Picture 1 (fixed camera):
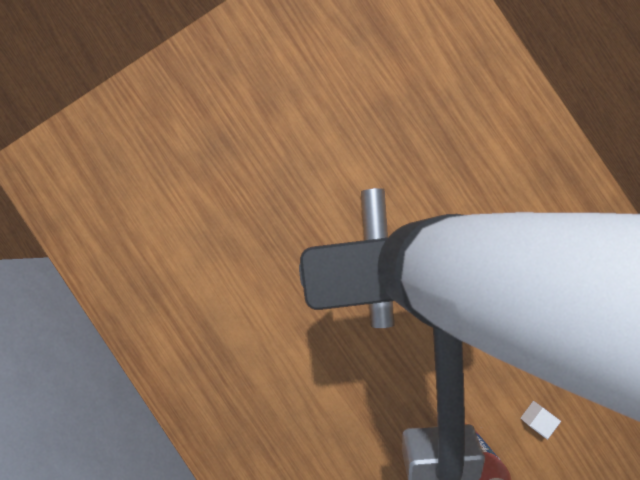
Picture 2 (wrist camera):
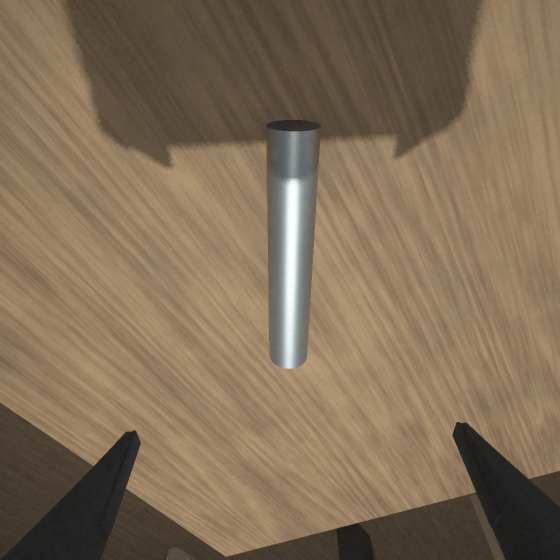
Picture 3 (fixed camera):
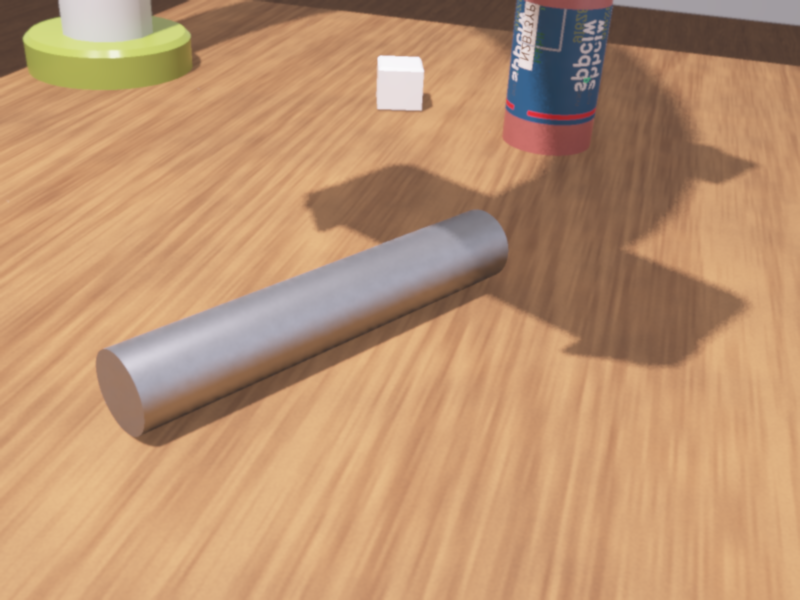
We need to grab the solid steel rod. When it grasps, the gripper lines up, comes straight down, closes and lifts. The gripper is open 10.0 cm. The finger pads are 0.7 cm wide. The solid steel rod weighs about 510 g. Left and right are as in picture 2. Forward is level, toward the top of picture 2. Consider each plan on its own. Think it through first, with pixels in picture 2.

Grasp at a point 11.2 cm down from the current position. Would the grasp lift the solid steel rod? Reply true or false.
Open fingertips: (200, 259) and (378, 253)
Their height above the table: 0.5 cm
Way in: clear.
The fingers overlap it by 1.9 cm from their tips.
Width at the pads: 2.4 cm
Once gripped, the pads press on it head-on.
Weight: about 510 g
Center of mass: (290, 261), 0.1 cm horizontally from the middle of where it's gripped
The pads can hold that.
Answer: true

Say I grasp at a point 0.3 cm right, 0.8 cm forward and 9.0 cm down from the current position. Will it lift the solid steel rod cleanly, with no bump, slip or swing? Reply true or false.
Open fingertips: (196, 266) and (396, 260)
Their height above the table: 2.7 cm
Way in: clear.
Between the pads: nothing. They close 0.3 cm short of it.
Answer: false

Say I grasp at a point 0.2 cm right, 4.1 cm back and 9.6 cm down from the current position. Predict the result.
Open fingertips: (206, 333) and (376, 328)
Their height above the table: 2.1 cm
Way in: clear.
The fingers overlap it by 0.3 cm from their tips.
They meet a corner or a slope.
That's too steep for friction to hold.
Answer: It slips out of the fingers as they lift.

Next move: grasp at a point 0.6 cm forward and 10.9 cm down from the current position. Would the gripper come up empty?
Open fingertips: (197, 253) and (380, 246)
Their height above the table: 0.8 cm
Way in: clear.
The fingers overlap it by 1.6 cm from their tips.
Width at the pads: 2.4 cm
Once gripped, the pads press on it head-on.
Weight: about 510 g
Center of mass: (290, 261), 0.5 cm horizontally from the middle of where it's gripped
The pads can hold that.
Answer: No.

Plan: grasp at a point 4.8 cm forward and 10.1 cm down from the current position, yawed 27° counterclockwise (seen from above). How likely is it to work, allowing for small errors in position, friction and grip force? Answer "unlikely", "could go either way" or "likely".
Open fingertips: (204, 228) and (391, 124)
Their height above the table: 1.7 cm
Way in: clear.
The fingers overlap it by 0.8 cm from their tips.
They meet a corner or a slope.
That's too steep for friction to hold.
Answer: unlikely

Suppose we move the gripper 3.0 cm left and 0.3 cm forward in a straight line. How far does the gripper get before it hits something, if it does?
Path of the gripper's tip: (294, 432) to (198, 425)
Height above the table: 11.7 cm to 11.7 cm
Nothing is in the way.
Answer: All the way
